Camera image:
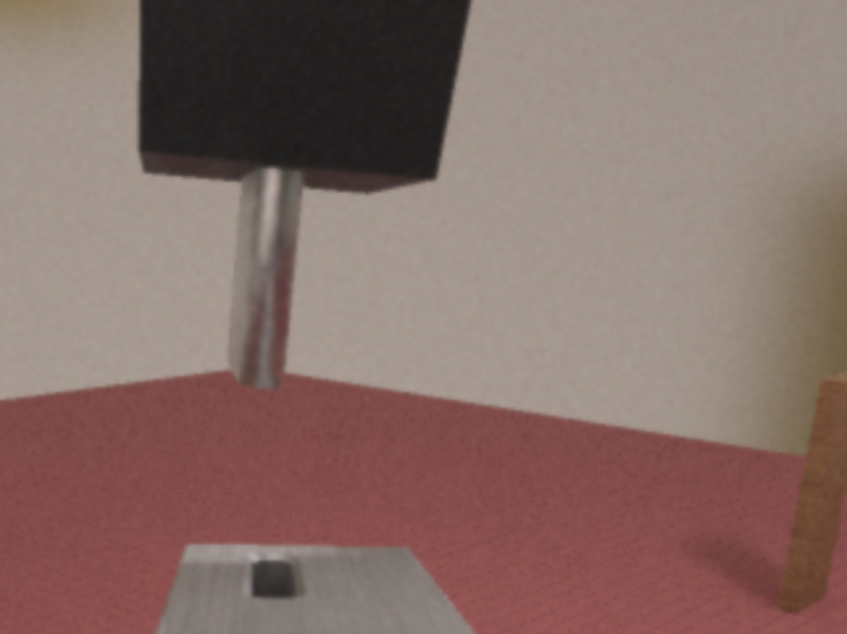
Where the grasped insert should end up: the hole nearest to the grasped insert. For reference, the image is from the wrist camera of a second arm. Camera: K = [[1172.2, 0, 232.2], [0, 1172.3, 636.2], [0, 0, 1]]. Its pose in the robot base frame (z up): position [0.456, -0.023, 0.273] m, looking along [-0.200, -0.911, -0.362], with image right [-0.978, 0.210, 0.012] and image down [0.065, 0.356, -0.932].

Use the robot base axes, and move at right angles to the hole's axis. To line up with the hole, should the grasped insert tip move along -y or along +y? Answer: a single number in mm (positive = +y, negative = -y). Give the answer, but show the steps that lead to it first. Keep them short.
Move right ≈ 3.0 mm, along [-0.97, 0.24, 0.00]
Move to the far side ≈ 0.4 mm, along [-0.24, -0.96, -0.13]
y: 3.0 × 0.24 + 0.4 × -0.96 = 0.3 mm
Final answer: 0.3

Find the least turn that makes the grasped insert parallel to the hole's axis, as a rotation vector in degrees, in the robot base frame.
[6, 3, 1]

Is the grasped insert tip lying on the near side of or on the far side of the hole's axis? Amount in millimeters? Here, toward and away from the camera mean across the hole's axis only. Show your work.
Tip at (252, 374), hole at (273, 573)
Gap along the axis ≈ 24.8 mm
Pushed straight in, it lands at (249, 573)
Its miss has a component of 0.6 px to the near side
Scale that way ≈ 1.45 px/mm
Offset = 0.6 / 1.45 = 0.4 mm
Final answer: near side, 0.4 mm

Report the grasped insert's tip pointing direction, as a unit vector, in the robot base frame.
[0.08, 0.03, -1.00]

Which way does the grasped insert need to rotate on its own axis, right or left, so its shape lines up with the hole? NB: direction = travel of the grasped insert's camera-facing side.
left

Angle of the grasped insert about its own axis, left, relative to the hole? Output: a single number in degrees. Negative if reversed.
-5

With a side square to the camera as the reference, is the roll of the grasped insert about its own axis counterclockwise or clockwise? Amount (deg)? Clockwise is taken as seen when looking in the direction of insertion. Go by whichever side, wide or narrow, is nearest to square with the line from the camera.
counterclockwise, 5°

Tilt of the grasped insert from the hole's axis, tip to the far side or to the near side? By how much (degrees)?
far side, 5°

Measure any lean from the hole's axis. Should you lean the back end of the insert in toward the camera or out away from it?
away

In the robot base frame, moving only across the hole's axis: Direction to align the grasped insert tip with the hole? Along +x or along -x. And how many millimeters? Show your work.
Move right ≈ 3.0 mm, along [-0.97, 0.24, 0.00]
Move to the far side ≈ 0.4 mm, along [-0.24, -0.96, -0.13]
x: 3.0 × -0.97 + 0.4 × -0.24 = -3.0 mm
Final answer: -x, 3.0 mm

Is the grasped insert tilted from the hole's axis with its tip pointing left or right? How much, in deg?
left, 4°

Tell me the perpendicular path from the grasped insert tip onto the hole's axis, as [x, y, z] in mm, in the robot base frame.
[-3.0, 0.4, 0.0]

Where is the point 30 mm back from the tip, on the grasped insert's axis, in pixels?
(276, 107)

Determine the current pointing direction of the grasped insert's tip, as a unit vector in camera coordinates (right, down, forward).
[-0.08, 0.94, 0.32]

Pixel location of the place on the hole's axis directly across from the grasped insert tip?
(277, 374)
